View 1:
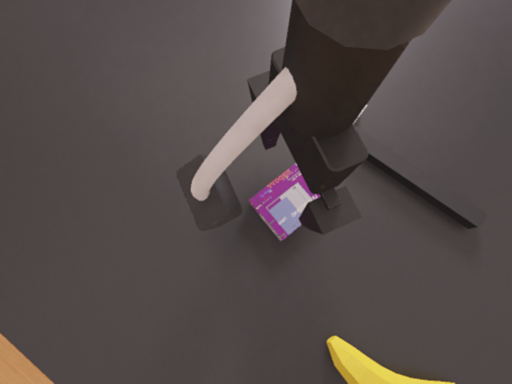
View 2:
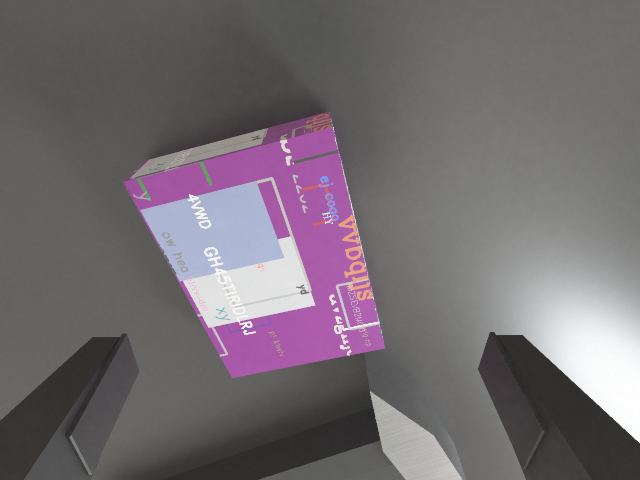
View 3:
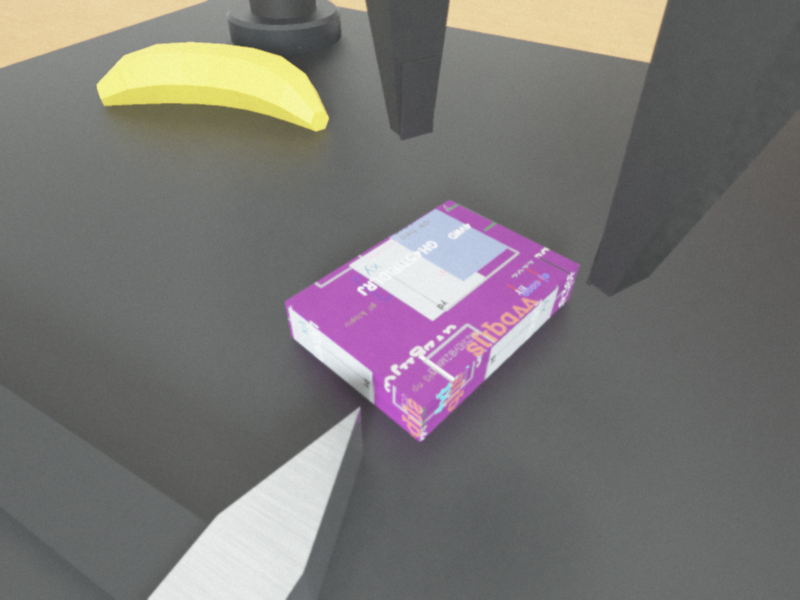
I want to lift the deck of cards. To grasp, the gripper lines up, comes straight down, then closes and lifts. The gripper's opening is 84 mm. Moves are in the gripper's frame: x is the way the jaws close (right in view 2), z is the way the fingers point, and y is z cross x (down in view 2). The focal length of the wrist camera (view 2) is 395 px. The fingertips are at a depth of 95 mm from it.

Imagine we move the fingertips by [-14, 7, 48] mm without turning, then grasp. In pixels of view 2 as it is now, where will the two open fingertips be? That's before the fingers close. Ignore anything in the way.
[150, 262] and [389, 262]

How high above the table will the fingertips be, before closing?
11 mm

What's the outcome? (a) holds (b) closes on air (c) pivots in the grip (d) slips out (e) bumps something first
a

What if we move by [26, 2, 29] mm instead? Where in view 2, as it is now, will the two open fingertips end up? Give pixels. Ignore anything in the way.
[258, 284] and [529, 283]

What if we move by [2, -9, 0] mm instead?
[133, 325] and [500, 324]

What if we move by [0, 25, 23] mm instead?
[179, 351] and [438, 350]
